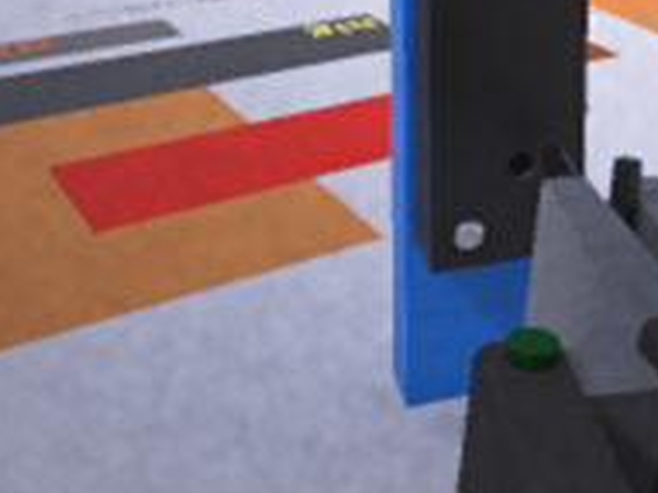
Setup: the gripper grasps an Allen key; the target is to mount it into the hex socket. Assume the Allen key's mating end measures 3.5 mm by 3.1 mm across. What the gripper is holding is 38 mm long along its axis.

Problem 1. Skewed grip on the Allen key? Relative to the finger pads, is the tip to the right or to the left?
Right
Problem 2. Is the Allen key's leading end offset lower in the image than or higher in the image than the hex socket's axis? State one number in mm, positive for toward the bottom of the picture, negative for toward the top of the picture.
-2.7
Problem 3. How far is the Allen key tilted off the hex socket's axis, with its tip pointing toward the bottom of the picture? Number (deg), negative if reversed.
3
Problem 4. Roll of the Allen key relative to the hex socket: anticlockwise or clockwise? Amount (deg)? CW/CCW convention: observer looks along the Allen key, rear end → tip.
Unclear from this view: probably between 28 degrees clockwise and 7 degrees anticlockwise. I'd look again from closer, or from another side.
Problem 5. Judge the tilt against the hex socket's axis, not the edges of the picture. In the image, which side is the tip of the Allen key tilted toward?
Right
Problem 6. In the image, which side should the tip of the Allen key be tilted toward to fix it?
Left
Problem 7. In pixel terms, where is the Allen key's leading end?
[553, 154]
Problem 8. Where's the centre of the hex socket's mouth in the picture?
[522, 165]
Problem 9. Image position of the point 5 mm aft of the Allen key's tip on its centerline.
[560, 167]
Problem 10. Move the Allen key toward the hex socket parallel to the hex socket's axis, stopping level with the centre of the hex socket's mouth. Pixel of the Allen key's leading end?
[544, 143]
